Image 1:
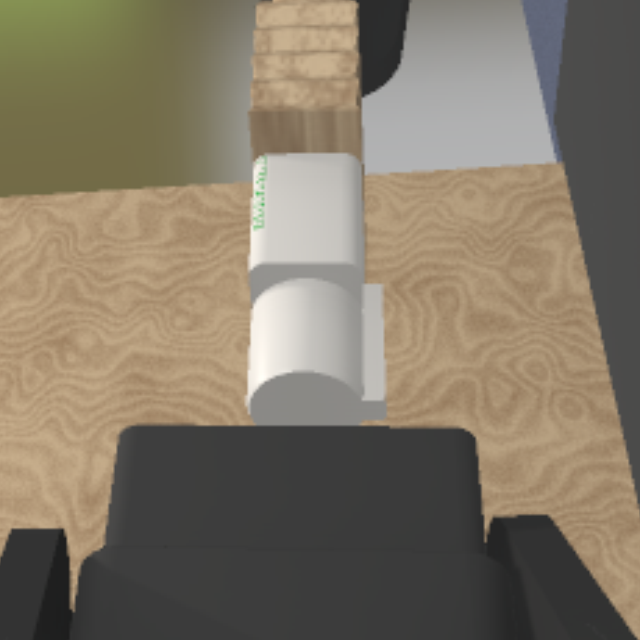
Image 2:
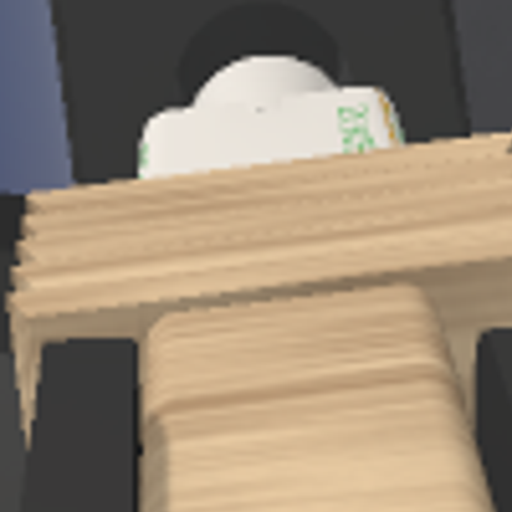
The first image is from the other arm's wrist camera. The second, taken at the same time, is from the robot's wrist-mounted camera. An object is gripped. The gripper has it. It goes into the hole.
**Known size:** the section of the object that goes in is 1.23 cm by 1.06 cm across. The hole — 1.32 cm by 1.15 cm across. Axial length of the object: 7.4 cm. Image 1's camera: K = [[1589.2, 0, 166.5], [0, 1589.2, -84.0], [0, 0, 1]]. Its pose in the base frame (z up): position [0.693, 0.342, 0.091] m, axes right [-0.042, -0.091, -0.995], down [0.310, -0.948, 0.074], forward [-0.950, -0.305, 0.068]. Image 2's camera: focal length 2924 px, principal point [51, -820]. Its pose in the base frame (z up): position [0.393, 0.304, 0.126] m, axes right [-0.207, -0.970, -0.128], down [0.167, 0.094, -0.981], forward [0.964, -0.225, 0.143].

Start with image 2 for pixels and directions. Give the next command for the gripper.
It's lined up and straight, so slide it straight in.
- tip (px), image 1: [306, 410]
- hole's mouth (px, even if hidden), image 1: [301, 525]
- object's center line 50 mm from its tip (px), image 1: [312, 57]
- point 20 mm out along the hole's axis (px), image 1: [305, 339]
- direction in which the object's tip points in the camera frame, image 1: [-0.09, 0.55, -0.83]
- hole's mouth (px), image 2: [263, 91]
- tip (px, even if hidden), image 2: [271, 141]
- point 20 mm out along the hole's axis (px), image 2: [274, 174]
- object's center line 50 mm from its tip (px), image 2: [306, 437]
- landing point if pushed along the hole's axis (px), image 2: [264, 94]
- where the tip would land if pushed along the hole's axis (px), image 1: [304, 526]
